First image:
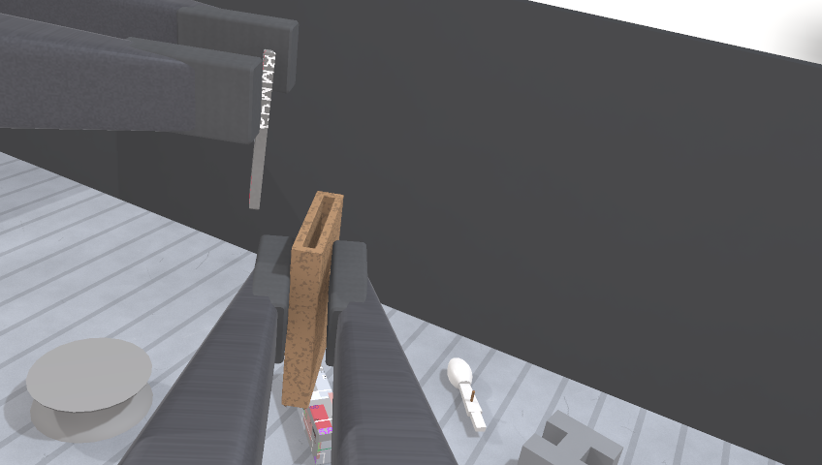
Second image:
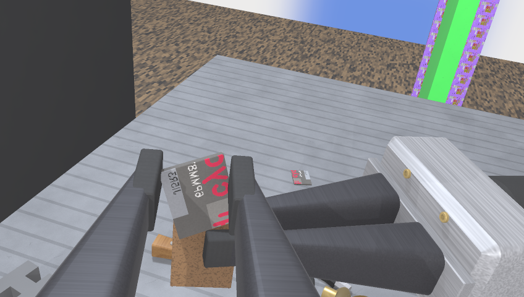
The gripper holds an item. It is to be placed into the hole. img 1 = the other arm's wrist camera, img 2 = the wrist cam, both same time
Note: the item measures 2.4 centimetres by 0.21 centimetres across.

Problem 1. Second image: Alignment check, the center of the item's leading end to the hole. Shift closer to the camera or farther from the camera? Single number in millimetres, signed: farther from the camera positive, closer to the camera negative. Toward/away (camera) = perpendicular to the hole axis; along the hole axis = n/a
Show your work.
The second image: leading end at (208,228), hole at (208,210)
The first image: leading end at (254,197), hole at (319,219)
Let g be the gap along the axis, d the offset away from the second image's camera, and s the offset to the right in the second image
s ≈ 0.9 mm
In the second image it looks -6.9 mm out along the axis: 0.78 g + 0.63 d = -6.9
In the first image it looks -14.8 mm across the axis (right is positive): 0.98 d - 0.19 s = -14.8
Solving: g = 3.2 mm, d = -14.9 mm
Answer: 14.9
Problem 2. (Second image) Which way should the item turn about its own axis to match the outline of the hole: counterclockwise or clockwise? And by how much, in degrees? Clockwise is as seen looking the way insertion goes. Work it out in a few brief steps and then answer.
Across its leading end, its midline runs from (178,238) to (237,219)
Matched to the hole, that would run from (178,233) to (238,223)
So it's rolled about 14° counterclockwise
Answer: 14° clockwise
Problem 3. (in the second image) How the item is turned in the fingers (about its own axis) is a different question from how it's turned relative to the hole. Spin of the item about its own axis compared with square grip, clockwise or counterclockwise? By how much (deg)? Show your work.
Across its leading end, its midline runs from (178,238) to (237,219)
Square in the fingers, that would run from (178,233) to (238,223)
So it's rolled about 14° counterclockwise
Answer: 14° counterclockwise
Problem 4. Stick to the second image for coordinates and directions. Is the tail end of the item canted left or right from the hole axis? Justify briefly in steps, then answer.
Leading end at (208,228)
30 mm back along its center line: (192,166)
If it were straight, that would be at (214,165)
The difference has a component of 22.4 px left
At about 2.78 px/mm, that's 22.4 / 2.78 = 8.1 mm
Its tail end leans asin(8.1 / 30) = 16° that way, so its leading end points right
Answer: left
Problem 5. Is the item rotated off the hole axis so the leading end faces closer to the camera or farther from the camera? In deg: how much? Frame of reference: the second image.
1° farther
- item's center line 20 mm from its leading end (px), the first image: (263,107)
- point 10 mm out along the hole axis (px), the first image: (323,180)
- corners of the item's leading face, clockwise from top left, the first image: (249,185), (258,186), (259,210), (248,209)
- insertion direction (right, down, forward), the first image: [-0.14, 0.86, 0.48]
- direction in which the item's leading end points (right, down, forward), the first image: [-0.15, 0.96, 0.23]
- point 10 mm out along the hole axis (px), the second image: (209,192)
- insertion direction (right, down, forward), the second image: [-0.14, 0.85, 0.51]
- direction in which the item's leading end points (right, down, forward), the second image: [0.13, 0.84, 0.53]
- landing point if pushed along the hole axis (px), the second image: (207,234)
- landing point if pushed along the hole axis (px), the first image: (253,210)
